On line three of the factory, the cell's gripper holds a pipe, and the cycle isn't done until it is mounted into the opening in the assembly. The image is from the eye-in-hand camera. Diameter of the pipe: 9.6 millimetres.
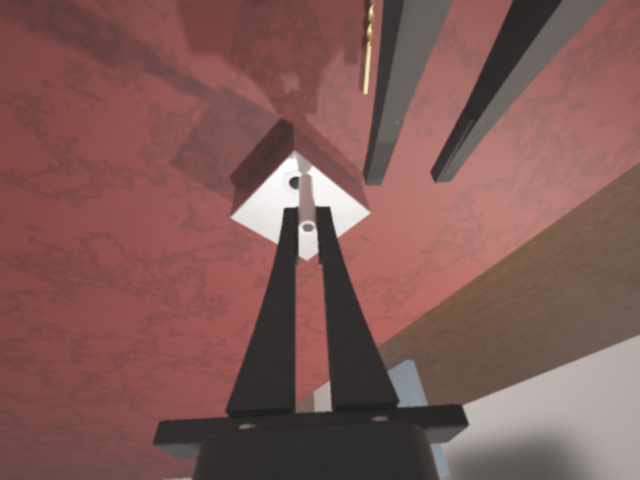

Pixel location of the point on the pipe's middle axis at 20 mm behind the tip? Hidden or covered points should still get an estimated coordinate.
(306, 198)
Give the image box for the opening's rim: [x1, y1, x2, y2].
[288, 176, 303, 189]
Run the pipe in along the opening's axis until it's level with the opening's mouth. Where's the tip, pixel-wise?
(305, 172)
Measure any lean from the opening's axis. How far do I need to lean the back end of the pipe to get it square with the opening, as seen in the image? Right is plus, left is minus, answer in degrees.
2.6°
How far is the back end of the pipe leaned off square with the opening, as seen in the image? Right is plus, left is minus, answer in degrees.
-2.6°
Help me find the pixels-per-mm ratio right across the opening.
1.5
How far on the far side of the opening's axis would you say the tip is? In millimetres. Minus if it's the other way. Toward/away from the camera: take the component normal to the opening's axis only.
-8.0
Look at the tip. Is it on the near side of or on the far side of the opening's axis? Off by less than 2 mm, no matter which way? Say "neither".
Near side
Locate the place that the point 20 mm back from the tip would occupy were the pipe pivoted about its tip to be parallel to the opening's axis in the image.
(308, 198)
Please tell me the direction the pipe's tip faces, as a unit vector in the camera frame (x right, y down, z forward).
[-0.05, -0.69, 0.72]
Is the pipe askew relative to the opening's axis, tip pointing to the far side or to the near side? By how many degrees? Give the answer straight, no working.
Far side, 1.6°
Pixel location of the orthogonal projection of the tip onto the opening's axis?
(297, 190)
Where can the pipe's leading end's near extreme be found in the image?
(305, 173)
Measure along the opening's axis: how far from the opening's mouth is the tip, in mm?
8.9 mm
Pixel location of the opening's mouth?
(296, 183)
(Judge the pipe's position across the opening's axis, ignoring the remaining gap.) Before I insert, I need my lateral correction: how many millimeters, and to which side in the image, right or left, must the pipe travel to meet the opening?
6.6 mm, left
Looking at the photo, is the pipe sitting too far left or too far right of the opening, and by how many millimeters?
Too far right, 6.6 mm
